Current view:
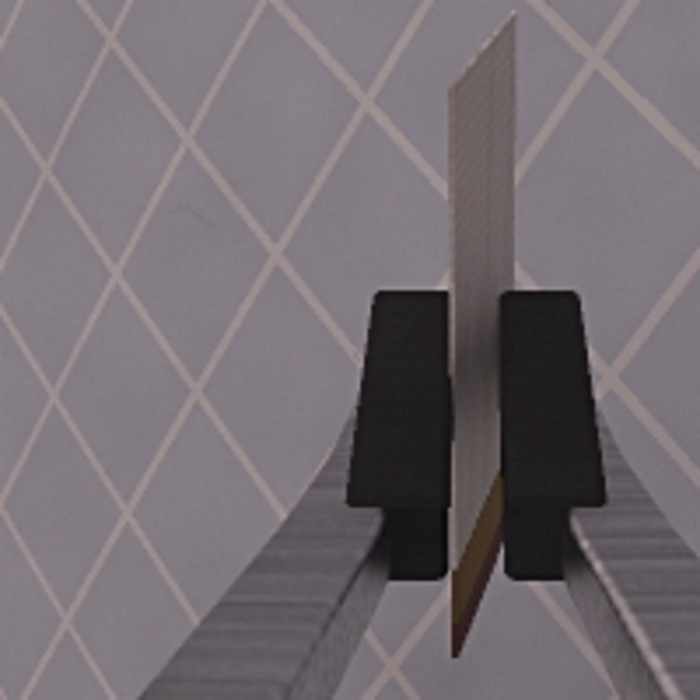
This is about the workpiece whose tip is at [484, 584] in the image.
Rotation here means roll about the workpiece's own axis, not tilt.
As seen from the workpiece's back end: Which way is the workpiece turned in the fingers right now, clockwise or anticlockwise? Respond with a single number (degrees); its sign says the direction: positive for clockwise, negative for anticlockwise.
13

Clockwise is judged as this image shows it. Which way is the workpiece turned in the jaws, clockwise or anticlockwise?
clockwise

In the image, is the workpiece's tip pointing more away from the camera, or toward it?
away

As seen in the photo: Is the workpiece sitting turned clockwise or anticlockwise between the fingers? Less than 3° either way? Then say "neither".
clockwise

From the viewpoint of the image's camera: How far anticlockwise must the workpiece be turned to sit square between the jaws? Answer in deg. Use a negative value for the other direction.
13
